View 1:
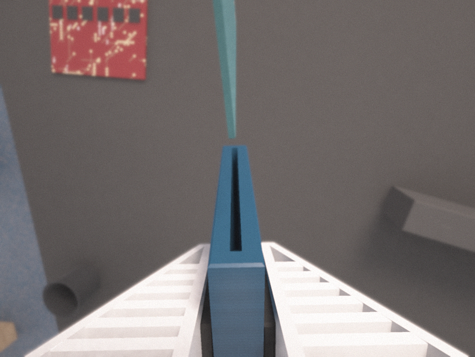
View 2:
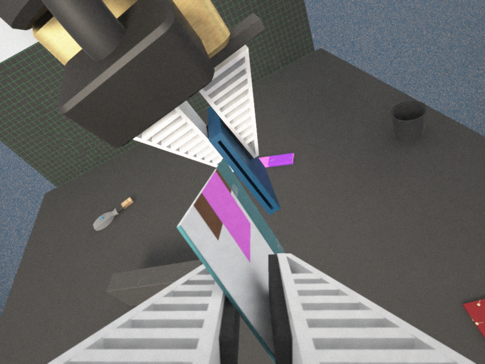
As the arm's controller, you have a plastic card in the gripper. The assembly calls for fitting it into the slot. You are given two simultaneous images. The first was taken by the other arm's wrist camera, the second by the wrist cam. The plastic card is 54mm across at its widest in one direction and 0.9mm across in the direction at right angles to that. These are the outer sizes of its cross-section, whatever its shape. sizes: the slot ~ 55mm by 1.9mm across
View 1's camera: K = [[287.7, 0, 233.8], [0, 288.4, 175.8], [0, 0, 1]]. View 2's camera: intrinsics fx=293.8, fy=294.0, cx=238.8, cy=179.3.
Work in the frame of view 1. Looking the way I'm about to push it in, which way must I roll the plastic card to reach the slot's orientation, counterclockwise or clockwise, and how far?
Counterclockwise, 2°.

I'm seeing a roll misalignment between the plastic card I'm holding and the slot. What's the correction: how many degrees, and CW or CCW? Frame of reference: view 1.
2° CCW

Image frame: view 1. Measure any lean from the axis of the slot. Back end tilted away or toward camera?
toward

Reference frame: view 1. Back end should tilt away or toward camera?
away

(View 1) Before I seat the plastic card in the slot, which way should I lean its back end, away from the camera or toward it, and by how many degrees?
Away from the camera, by 20 degrees.

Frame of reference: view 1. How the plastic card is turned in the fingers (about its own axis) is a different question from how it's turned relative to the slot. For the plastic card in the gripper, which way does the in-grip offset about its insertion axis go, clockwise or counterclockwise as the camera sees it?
counterclockwise

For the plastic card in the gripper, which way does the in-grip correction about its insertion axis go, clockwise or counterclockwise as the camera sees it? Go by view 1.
clockwise

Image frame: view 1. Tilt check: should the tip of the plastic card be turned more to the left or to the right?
left

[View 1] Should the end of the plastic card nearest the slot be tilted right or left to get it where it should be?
left
